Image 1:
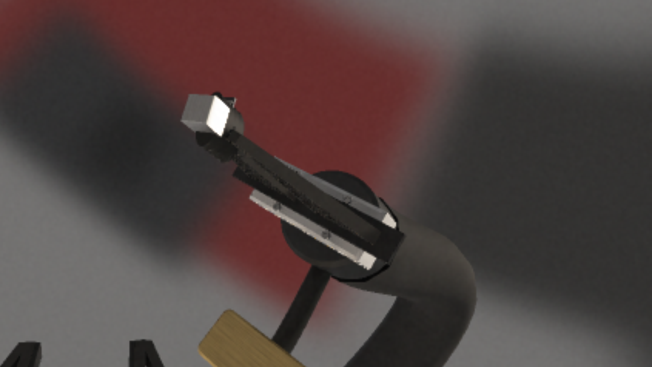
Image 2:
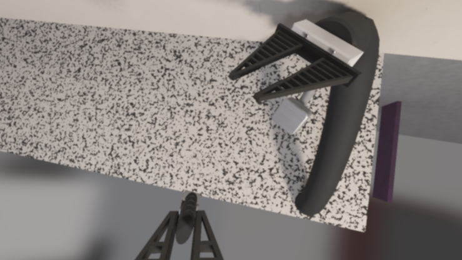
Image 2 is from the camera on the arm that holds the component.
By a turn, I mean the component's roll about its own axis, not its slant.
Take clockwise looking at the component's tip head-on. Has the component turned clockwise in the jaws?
No
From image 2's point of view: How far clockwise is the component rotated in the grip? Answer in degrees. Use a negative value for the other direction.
17.5
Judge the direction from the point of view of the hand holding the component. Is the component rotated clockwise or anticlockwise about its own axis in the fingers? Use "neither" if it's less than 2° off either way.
Clockwise
